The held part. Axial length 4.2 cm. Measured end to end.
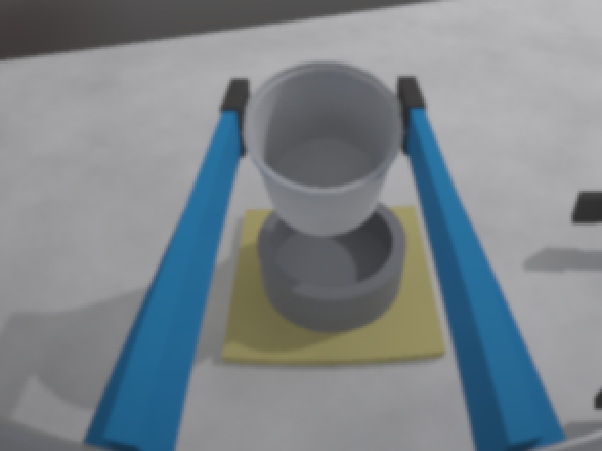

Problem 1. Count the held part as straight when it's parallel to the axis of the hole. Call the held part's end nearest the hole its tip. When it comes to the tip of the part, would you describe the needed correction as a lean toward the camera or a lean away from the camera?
Toward
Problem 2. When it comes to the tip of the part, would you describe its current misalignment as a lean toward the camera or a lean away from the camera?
Away
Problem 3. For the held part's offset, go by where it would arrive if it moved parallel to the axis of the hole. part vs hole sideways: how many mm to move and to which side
2.5 mm, right
